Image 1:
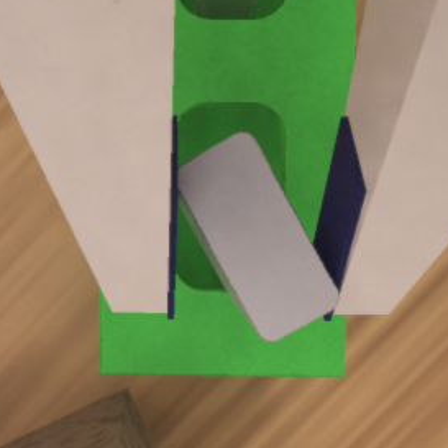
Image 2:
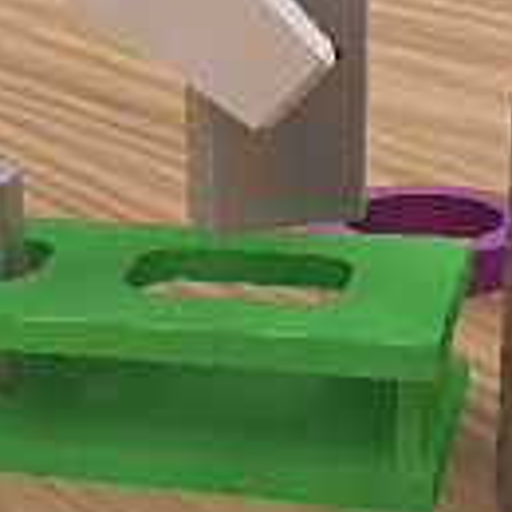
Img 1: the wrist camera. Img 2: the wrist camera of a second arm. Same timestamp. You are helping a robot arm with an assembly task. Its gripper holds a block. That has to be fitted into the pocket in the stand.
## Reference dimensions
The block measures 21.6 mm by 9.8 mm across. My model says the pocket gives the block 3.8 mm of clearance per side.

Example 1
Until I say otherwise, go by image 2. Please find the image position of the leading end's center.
(275, 216)
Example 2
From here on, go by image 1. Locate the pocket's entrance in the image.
(228, 197)
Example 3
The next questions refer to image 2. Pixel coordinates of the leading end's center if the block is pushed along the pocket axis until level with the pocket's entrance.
(275, 275)
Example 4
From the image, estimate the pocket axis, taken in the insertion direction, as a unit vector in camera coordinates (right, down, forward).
[0.07, 0.92, 0.38]
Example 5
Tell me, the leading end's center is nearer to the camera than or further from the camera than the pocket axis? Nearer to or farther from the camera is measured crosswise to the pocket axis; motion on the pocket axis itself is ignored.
nearer
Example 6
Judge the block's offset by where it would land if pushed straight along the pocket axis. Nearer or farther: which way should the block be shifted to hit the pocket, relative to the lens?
Farther
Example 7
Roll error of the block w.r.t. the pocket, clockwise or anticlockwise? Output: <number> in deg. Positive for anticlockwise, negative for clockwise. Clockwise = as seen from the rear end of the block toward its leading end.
30
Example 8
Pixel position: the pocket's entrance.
(238, 273)
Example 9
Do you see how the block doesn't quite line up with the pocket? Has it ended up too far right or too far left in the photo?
It's ended up too far right.
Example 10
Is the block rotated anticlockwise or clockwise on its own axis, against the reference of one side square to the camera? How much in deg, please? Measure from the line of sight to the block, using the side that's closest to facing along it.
anticlockwise, 19 degrees
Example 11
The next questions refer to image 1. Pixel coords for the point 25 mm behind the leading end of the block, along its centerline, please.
(252, 236)
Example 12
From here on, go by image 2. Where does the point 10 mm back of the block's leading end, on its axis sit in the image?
(275, 141)
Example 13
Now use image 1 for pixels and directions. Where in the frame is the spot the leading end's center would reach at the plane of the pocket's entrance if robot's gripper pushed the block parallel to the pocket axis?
(227, 230)
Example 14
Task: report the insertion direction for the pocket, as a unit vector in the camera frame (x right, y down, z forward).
[0.01, -0.09, 1.00]
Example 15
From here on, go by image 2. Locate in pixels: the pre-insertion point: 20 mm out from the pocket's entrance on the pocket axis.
(237, 125)
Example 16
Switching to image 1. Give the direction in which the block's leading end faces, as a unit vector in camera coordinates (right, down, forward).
[0.01, -0.09, 1.00]
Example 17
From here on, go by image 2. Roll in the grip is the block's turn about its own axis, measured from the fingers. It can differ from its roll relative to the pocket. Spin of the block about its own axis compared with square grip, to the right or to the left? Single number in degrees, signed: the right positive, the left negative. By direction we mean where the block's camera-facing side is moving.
30
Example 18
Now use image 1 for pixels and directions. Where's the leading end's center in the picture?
(231, 231)
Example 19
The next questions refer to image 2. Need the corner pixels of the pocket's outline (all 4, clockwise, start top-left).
(148, 245), (361, 257), (338, 303), (113, 289)
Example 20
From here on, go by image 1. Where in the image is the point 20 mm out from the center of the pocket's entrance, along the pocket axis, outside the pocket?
(242, 195)
